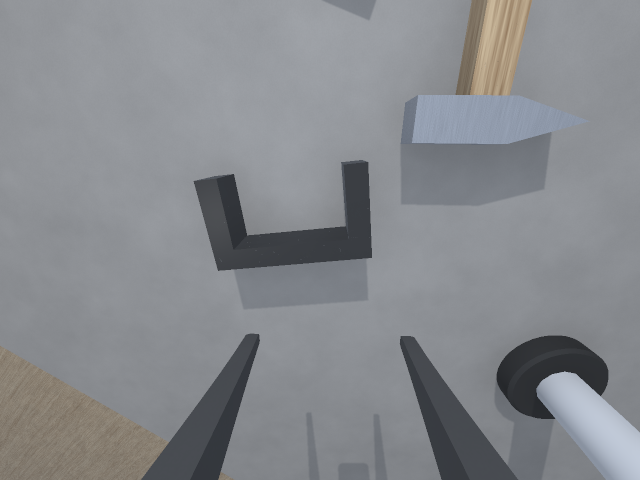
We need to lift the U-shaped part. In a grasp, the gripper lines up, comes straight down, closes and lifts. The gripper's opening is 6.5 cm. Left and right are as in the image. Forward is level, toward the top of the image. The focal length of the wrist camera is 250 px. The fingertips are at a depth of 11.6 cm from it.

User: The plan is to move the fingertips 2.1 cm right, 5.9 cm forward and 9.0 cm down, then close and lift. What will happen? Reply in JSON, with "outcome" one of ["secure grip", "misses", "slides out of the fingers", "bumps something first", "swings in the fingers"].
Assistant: {"outcome": "secure grip"}

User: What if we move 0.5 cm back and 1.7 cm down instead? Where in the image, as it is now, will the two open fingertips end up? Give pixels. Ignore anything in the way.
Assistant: [268, 322] and [390, 324]

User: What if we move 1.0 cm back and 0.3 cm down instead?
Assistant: [262, 349] and [396, 351]
